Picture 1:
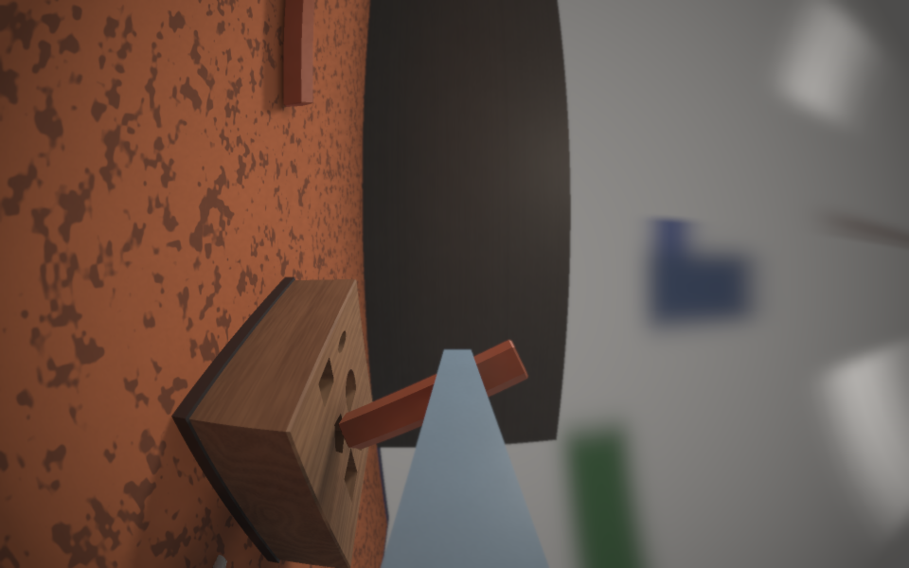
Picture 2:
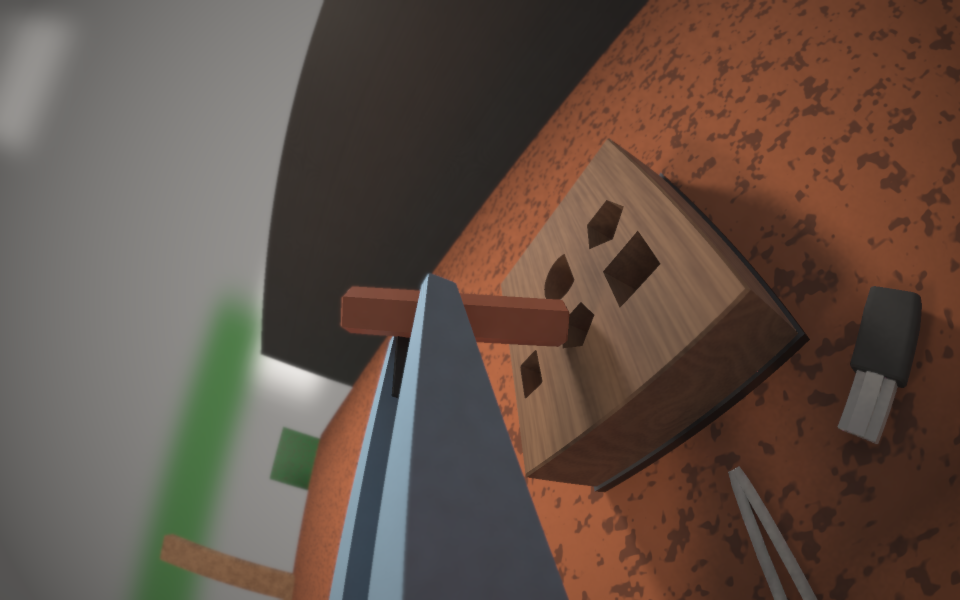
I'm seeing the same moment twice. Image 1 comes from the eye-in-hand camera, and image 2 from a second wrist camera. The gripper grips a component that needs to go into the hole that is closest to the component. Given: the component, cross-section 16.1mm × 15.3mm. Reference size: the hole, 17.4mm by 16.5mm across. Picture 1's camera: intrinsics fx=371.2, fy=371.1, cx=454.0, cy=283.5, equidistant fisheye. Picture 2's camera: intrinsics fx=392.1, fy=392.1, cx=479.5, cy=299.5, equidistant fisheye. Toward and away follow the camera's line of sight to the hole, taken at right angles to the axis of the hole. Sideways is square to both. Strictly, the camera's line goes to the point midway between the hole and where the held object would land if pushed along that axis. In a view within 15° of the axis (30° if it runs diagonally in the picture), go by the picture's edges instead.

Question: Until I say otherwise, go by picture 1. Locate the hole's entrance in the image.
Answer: (339, 434)

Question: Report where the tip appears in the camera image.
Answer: (349, 433)

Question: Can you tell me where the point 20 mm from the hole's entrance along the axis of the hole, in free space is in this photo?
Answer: (388, 436)

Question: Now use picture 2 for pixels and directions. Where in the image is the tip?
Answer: (564, 324)

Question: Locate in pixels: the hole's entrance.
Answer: (576, 326)

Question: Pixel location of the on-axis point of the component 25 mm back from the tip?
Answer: (489, 320)

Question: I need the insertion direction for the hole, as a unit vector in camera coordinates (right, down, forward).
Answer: [0.87, 0.35, 0.34]

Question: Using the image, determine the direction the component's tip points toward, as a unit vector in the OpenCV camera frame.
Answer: [1.00, 0.06, 0.02]

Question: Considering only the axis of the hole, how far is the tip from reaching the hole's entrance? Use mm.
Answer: 4.4 mm

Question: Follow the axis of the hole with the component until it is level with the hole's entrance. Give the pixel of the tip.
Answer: (574, 328)

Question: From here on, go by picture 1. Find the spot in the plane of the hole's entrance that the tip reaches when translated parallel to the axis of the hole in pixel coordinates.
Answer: (339, 432)

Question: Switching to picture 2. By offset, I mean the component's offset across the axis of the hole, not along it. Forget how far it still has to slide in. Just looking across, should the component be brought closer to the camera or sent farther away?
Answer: closer

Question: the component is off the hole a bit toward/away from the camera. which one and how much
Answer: away, 0.7 mm

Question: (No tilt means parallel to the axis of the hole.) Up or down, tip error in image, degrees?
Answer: Up 19°

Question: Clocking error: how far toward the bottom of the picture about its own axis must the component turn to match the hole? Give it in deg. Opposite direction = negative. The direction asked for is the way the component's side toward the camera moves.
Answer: 0

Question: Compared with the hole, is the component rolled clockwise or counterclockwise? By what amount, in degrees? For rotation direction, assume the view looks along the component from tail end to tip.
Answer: 0 degrees

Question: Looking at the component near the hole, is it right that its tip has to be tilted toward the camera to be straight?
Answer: No

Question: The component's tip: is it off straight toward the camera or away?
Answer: Toward, by 19°.
